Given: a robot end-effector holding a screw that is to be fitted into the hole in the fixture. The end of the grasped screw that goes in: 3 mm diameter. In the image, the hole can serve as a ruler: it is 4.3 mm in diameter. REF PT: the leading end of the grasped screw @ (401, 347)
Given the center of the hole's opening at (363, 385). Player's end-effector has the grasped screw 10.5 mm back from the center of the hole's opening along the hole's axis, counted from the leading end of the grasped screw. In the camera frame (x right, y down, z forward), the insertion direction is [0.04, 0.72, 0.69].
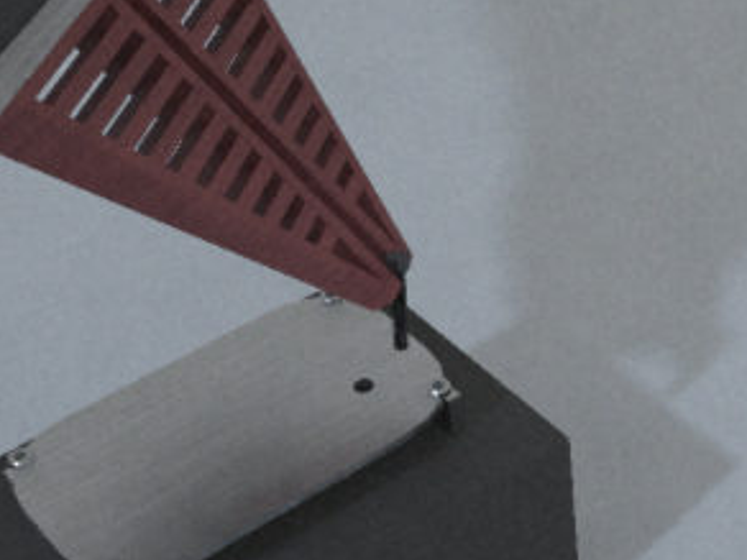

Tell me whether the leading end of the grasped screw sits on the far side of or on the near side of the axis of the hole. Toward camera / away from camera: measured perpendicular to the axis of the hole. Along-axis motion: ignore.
Near side
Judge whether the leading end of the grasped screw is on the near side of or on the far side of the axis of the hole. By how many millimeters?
2.8 mm to the near side
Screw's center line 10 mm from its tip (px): (399, 300)
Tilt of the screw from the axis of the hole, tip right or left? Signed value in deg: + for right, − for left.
-6
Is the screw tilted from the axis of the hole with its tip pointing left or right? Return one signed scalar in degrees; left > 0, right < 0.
6
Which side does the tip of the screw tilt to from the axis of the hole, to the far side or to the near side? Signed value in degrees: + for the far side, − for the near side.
-14
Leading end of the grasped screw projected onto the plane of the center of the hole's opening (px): (407, 388)
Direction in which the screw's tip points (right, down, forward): [-0.02, 0.88, 0.48]
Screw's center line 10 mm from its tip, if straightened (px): (394, 307)
